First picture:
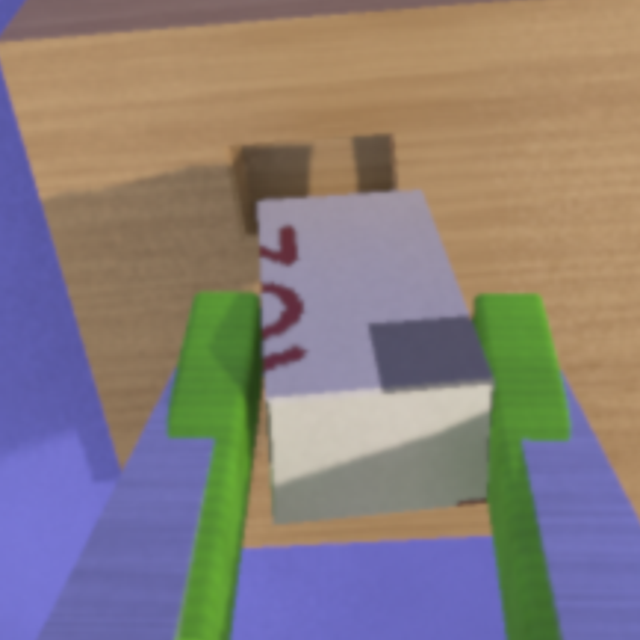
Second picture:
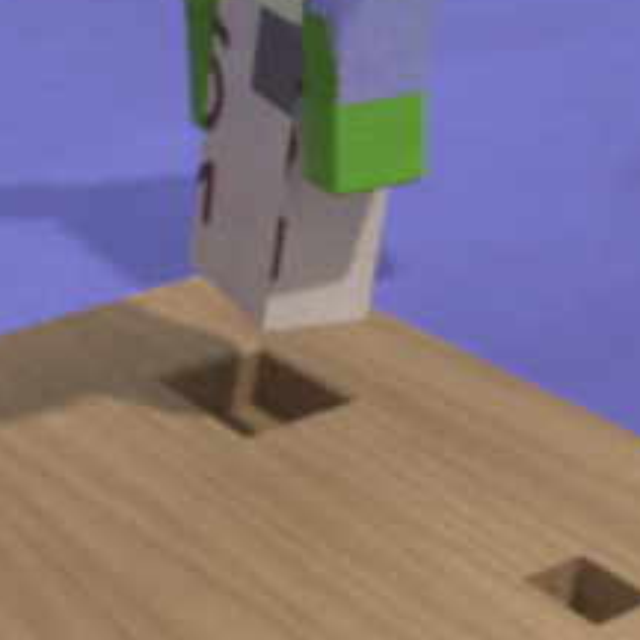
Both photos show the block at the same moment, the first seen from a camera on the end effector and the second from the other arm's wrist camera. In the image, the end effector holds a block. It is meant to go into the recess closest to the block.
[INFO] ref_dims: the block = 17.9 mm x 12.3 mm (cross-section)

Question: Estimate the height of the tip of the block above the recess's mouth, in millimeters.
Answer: 12
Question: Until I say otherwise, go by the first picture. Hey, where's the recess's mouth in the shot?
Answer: (315,189)
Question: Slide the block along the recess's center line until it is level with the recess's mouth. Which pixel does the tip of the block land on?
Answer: (343,178)
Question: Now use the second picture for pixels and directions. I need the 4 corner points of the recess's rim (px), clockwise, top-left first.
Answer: (157,377), (258,345), (353,398), (247,434)
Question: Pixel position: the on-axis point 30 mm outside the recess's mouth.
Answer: (233,128)
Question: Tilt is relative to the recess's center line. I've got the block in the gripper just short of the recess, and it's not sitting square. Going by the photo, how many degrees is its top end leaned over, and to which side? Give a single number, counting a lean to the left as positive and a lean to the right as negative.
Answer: -11°
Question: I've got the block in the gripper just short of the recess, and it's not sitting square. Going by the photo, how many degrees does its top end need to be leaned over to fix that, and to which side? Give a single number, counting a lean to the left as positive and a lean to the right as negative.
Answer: 11°
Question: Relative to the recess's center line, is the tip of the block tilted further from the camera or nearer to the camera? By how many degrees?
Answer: 3° further
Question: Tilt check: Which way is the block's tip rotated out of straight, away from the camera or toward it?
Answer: The tip is rotated 3° away from the camera.
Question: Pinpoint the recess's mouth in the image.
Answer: (253,387)
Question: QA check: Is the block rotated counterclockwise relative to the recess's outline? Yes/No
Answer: No
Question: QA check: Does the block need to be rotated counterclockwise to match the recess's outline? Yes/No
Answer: Yes
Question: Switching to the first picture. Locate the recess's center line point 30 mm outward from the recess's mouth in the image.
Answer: (301,383)
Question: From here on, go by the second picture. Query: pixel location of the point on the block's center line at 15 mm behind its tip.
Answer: (293,161)
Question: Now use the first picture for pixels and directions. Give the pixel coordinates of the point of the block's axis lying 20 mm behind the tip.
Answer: (363,360)
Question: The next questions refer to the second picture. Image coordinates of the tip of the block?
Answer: (274,292)
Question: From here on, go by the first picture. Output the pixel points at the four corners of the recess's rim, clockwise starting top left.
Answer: (229,149), (388,137), (397,228), (245,239)
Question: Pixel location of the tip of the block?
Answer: (341,243)
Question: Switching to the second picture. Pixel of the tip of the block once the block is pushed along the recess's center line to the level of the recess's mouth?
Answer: (281,394)
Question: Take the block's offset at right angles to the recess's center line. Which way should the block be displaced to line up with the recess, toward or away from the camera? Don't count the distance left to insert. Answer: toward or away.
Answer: away
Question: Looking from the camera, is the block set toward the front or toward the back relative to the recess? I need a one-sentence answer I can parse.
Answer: It is set toward the front.
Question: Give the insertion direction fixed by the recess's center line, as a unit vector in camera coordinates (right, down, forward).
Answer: [0.09, 0.90, 0.43]
